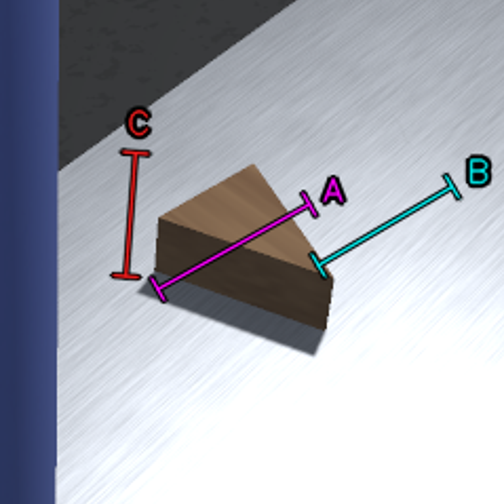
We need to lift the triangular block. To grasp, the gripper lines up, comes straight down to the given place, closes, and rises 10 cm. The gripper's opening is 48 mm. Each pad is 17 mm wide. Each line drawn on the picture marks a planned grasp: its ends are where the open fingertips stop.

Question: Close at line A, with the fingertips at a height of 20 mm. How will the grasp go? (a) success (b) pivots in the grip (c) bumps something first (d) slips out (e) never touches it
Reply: e
